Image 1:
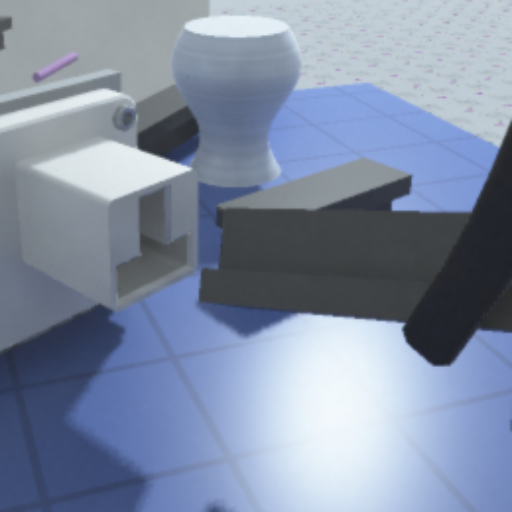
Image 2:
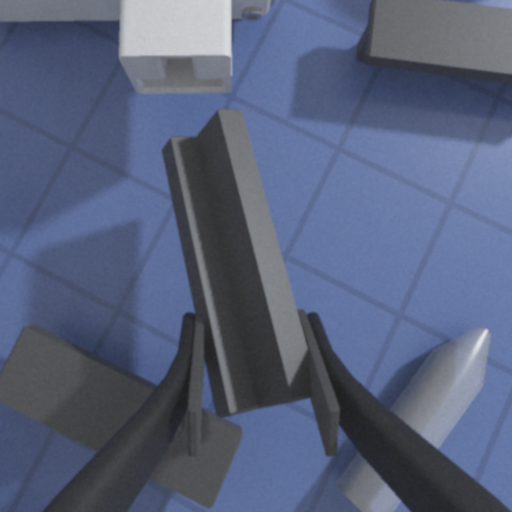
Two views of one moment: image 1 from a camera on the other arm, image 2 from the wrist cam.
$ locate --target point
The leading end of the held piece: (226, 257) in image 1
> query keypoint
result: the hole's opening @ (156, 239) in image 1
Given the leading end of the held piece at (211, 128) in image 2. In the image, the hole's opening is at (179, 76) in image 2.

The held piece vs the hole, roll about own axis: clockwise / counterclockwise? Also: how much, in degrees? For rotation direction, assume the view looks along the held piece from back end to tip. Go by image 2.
29° clockwise
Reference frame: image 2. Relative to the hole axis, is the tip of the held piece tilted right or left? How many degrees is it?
12° left
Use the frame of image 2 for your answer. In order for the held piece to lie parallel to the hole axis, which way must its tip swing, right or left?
right
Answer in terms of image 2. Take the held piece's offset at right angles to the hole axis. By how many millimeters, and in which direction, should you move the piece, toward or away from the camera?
2.1 mm toward the camera
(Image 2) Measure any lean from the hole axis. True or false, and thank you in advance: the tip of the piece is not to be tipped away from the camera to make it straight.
True
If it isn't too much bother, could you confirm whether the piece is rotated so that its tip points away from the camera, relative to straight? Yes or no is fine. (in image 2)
Yes
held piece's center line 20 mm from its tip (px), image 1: (311, 262)
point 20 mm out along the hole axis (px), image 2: (178, 152)
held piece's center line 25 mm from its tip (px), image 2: (234, 219)
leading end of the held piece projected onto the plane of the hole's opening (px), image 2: (211, 79)
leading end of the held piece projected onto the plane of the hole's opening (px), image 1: (182, 238)
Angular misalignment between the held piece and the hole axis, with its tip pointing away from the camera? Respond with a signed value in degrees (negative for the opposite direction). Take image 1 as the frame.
-4
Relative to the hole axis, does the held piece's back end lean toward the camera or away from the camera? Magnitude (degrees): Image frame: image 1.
4° away
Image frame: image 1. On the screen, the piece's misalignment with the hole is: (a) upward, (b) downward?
(a) upward
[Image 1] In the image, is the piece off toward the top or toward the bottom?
Top
